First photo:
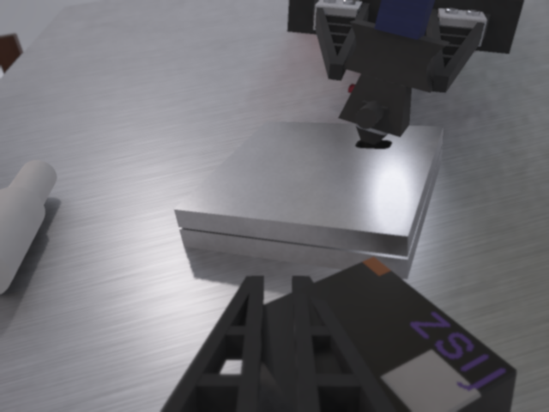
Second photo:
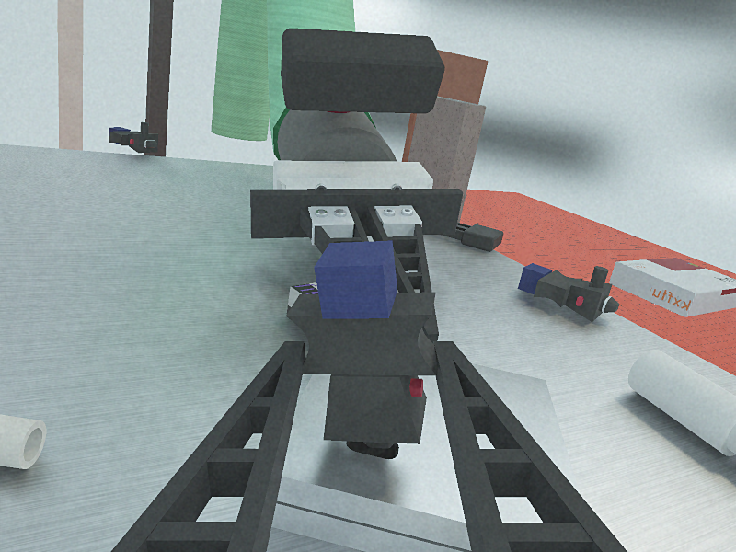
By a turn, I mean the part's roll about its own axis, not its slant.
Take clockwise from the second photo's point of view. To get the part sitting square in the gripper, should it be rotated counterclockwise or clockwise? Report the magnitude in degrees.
counterclockwise, 10.7 degrees

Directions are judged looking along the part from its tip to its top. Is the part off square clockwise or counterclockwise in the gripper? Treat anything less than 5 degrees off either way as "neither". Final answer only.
counterclockwise
